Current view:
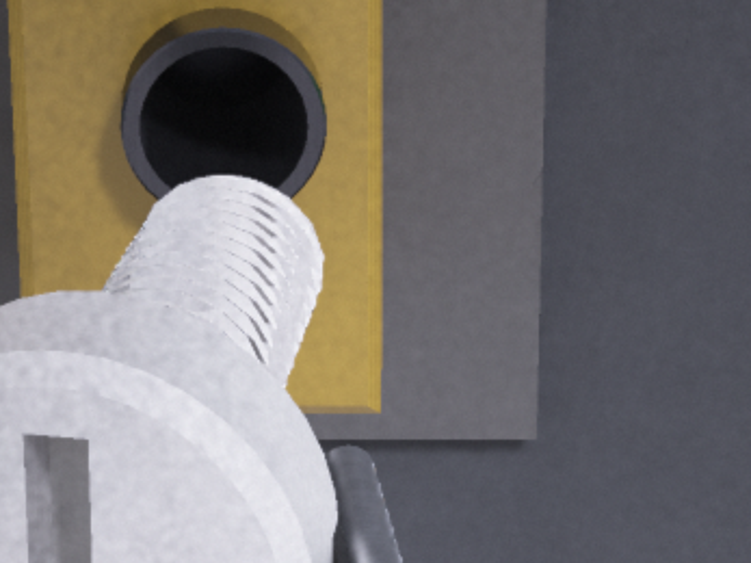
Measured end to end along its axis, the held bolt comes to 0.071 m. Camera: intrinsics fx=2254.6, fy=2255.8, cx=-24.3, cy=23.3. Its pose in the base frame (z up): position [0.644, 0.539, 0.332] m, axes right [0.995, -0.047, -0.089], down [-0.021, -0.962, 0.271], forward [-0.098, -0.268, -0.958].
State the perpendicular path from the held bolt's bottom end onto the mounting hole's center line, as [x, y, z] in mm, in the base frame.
[-0.1, -0.1, 0.0]
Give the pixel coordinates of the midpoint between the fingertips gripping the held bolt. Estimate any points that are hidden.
(83, 488)
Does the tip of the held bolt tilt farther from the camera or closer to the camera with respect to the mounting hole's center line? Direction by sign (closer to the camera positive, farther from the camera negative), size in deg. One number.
-1
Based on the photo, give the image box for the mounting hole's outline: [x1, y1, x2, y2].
[139, 47, 307, 205]
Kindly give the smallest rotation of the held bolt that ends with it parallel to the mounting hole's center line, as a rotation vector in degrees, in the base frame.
[1, 11, 0]
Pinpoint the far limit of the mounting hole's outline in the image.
(227, 206)
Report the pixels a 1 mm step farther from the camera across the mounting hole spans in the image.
7.7
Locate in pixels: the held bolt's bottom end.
(230, 260)
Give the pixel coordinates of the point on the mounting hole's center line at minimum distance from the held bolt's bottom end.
(230, 261)
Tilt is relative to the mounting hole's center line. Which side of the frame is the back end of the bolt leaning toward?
Left
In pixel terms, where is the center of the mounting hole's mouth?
(223, 127)
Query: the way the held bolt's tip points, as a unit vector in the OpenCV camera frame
[0.29, -0.26, 0.92]
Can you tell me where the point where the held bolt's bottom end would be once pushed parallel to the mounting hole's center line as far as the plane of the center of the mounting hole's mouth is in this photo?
(223, 126)
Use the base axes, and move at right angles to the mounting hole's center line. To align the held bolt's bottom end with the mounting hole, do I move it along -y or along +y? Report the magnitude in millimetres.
0 mm
